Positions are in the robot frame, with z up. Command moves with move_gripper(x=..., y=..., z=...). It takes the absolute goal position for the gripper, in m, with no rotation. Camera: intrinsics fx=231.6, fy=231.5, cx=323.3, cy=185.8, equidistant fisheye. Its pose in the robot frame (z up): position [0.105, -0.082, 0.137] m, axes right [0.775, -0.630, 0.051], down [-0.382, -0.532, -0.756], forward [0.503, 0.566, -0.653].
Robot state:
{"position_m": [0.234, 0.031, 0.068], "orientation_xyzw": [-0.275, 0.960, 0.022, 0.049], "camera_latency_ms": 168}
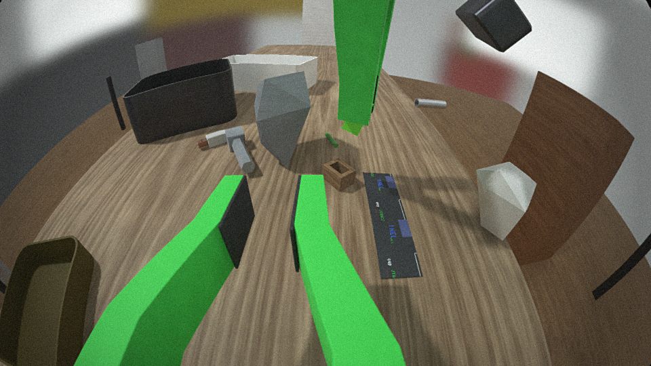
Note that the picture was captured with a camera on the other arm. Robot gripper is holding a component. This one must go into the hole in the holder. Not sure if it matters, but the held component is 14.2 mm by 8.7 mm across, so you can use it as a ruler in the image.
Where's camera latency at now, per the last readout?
168 ms
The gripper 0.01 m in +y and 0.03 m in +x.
move_gripper(x=0.264, y=0.041, z=0.068)
